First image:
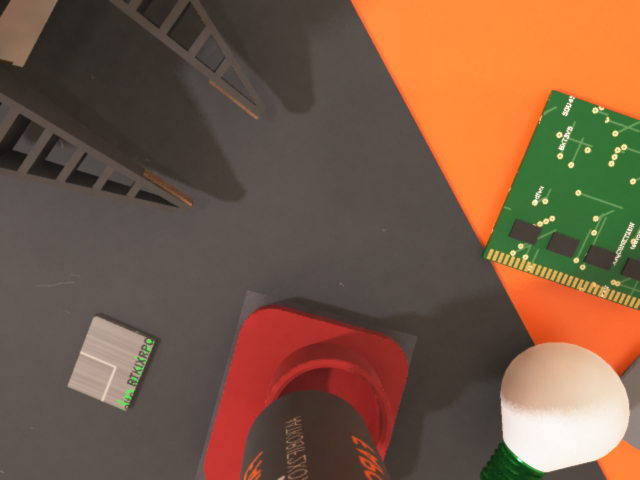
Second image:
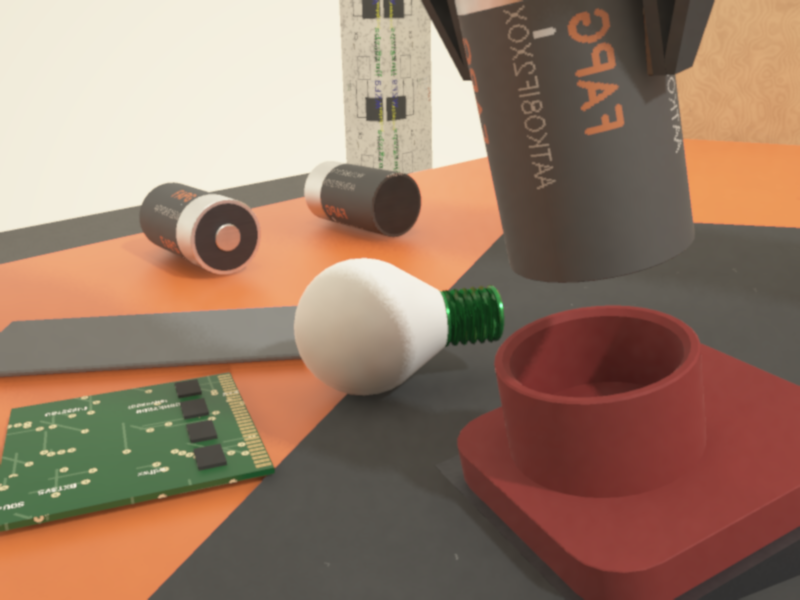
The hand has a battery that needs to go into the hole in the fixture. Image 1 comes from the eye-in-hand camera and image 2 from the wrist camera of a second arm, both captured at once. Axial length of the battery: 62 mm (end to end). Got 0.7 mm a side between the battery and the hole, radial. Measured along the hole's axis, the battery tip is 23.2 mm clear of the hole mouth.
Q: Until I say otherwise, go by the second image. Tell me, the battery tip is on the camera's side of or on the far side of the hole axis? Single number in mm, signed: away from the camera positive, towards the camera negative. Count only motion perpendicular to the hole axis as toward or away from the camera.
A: -5
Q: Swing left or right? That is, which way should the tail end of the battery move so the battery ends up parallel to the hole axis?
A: right
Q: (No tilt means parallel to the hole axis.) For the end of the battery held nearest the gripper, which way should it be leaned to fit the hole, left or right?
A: right
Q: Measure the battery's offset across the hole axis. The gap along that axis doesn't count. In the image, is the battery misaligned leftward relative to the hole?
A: No
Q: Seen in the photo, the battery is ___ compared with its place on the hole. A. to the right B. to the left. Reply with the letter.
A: A
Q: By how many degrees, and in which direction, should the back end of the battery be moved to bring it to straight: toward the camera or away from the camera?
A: 2.5°, toward the camera
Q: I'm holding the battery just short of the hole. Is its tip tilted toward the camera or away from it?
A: Toward the camera.
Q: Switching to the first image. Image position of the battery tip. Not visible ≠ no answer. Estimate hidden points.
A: (308, 452)
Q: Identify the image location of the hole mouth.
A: (327, 424)
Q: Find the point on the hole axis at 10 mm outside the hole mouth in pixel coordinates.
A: (328, 438)
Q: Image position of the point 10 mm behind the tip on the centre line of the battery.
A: (311, 472)
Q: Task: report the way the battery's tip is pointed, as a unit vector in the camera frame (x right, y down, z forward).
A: [-0.09, -0.03, 1.00]
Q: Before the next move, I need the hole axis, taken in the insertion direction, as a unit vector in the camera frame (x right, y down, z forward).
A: [-0.03, -0.02, 1.00]
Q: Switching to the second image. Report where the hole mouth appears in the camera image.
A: (593, 348)
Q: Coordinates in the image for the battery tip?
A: (599, 248)
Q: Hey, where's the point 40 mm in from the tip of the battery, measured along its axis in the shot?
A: (562, 23)
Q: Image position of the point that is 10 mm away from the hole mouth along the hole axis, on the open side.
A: (588, 303)
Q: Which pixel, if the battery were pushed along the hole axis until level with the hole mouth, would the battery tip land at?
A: (612, 359)
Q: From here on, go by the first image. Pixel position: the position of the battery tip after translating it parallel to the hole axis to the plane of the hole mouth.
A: (308, 418)
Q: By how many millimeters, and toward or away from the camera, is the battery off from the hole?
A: 2 mm toward the camera.
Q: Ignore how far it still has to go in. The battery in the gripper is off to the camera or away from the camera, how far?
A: To the camera, 2 mm.
